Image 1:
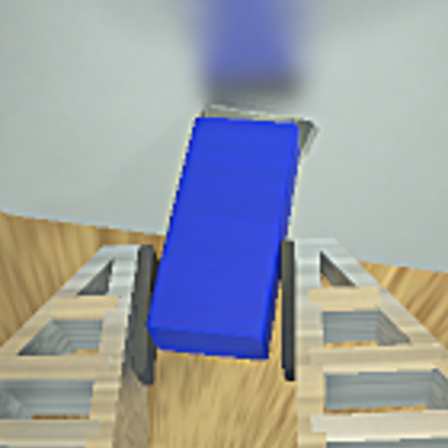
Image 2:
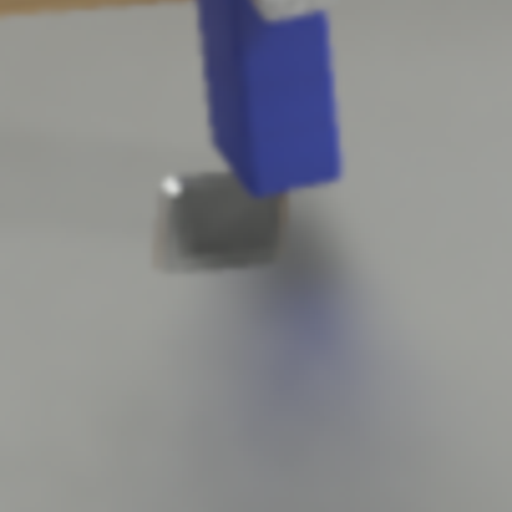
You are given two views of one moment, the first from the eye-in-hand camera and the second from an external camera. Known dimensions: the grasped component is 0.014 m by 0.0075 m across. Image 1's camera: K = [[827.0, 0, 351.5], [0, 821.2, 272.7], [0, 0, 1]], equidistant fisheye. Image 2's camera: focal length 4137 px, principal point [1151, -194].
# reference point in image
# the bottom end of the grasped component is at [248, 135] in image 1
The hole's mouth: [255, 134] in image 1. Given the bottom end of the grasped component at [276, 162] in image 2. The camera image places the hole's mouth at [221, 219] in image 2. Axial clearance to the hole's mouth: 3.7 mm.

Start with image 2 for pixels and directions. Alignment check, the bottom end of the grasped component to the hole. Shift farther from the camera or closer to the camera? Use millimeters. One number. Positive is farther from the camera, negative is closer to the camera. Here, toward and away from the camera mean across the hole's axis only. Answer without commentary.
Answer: -1.3
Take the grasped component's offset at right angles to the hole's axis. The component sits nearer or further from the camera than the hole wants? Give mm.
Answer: Further, 1.3 mm.
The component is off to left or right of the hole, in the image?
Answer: Right
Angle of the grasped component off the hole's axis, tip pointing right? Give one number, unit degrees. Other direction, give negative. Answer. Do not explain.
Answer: 0
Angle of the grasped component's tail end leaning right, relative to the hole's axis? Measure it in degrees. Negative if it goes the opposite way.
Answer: 0
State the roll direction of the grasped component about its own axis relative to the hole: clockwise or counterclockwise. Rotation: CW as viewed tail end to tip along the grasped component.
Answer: Counterclockwise
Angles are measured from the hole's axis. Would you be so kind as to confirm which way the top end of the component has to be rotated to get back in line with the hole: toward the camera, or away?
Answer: Toward
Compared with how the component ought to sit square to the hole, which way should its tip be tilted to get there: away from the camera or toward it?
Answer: Away from the camera
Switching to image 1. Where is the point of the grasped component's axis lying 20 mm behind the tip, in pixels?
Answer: [222, 263]
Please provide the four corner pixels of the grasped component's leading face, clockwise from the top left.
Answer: [194, 114], [298, 121], [300, 155], [201, 148]
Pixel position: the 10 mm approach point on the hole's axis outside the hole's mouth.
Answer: [251, 193]
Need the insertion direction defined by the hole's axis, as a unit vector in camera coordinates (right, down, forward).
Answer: [-0.01, -0.89, 0.45]
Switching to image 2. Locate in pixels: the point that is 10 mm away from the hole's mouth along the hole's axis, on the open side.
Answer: [208, 106]
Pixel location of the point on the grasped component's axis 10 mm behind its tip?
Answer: [264, 43]
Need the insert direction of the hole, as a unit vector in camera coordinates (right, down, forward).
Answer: [0.02, 0.92, 0.38]
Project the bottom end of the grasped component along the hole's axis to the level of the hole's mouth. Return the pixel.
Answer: [281, 204]
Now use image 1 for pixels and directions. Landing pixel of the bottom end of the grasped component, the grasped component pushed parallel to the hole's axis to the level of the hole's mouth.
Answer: [250, 113]
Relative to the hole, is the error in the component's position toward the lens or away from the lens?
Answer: Toward the lens
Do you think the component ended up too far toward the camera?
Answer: Yes
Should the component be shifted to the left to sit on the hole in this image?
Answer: No
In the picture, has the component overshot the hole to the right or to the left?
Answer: It has overshot to the left.
